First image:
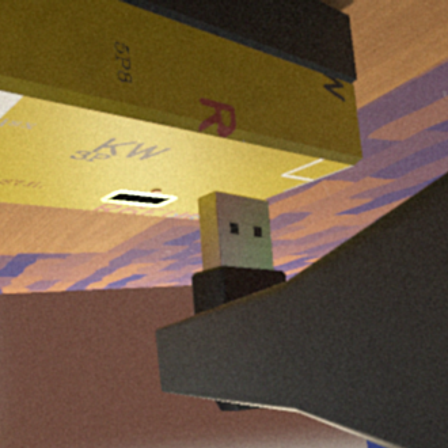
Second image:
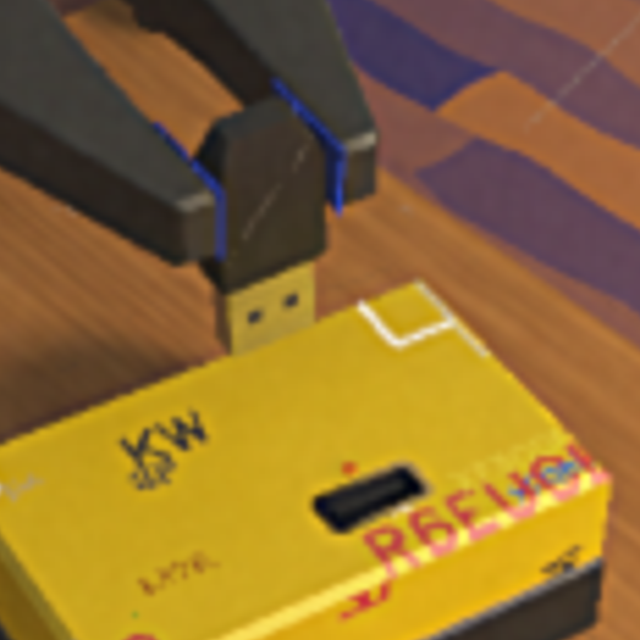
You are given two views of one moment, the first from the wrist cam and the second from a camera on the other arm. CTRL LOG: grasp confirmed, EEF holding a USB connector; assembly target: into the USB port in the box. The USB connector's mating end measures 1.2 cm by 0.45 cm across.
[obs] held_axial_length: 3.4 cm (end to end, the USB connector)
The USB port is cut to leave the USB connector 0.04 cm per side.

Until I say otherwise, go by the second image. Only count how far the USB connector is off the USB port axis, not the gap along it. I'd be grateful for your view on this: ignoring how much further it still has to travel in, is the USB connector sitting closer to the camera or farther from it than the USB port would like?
farther
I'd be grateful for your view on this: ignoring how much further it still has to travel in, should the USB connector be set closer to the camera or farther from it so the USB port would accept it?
closer
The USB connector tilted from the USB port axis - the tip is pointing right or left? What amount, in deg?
Right, 2°
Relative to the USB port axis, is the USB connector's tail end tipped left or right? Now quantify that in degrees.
Left, 2°
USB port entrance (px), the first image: (139, 198)
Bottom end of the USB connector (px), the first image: (233, 198)
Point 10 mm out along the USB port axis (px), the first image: (144, 249)
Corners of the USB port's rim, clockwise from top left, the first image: (104, 199), (119, 191), (173, 198), (157, 205)
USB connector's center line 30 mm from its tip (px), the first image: (248, 384)
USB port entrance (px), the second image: (372, 497)
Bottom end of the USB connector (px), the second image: (265, 332)
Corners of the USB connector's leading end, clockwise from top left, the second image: (215, 339), (297, 304), (315, 325), (233, 360)
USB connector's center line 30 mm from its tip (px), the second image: (255, 143)
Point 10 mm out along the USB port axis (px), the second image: (374, 437)
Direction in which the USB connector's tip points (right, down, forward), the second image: [-0.01, 0.71, 0.71]
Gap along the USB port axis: 7 mm
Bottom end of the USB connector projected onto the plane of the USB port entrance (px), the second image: (265, 374)
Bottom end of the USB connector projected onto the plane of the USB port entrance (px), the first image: (228, 155)
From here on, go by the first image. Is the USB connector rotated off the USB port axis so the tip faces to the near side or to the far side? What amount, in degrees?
Far side, 2°
